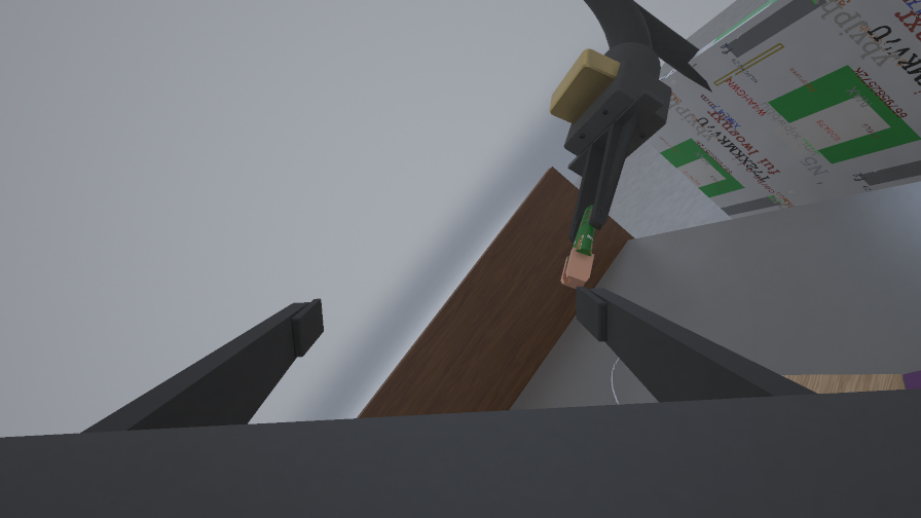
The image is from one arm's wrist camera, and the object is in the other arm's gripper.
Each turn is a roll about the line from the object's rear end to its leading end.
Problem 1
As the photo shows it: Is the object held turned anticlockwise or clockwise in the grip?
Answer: Anticlockwise
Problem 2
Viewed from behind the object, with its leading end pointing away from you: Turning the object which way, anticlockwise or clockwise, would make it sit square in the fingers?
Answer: Anticlockwise
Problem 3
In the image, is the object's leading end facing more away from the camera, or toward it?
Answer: Toward
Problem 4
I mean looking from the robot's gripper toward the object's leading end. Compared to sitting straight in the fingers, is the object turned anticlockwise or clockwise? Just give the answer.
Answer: Clockwise
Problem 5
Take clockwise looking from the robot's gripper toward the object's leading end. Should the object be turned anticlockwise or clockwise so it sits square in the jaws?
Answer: Anticlockwise
